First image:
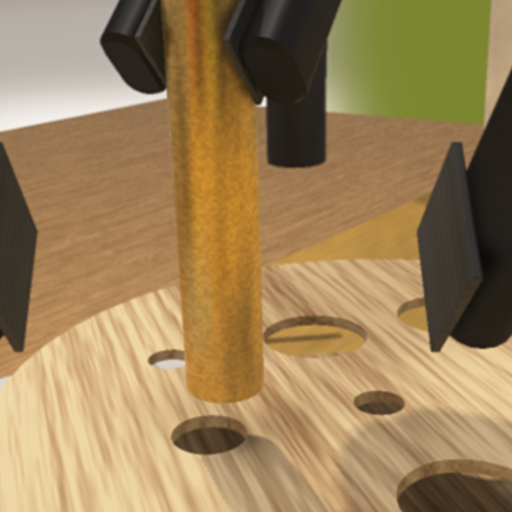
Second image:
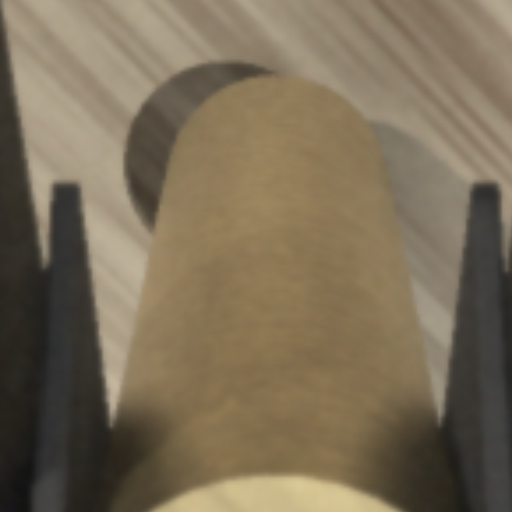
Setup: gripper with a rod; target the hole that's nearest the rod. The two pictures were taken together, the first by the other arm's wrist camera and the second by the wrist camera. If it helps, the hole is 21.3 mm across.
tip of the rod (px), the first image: x=225, y=383
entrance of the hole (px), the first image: x=209, y=434
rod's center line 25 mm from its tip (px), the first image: x=221, y=298
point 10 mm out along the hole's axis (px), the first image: x=207, y=402
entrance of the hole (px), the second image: x=228, y=166
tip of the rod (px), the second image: x=277, y=186
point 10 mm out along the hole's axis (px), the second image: x=223, y=184
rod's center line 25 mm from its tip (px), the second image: x=276, y=251
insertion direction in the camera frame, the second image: [0.03, -0.33, 0.94]
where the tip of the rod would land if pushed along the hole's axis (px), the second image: x=281, y=157
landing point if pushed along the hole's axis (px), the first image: x=228, y=436
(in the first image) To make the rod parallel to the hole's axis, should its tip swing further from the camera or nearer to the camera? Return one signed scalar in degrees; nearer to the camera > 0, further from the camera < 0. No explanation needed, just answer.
3
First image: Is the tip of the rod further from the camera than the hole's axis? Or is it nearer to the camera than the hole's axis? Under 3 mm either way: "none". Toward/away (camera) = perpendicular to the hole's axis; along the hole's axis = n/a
none
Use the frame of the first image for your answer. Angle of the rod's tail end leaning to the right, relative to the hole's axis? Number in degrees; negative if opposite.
0
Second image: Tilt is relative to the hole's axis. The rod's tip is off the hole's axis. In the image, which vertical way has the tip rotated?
Up
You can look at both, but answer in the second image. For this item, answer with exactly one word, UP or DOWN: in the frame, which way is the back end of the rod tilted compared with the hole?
DOWN
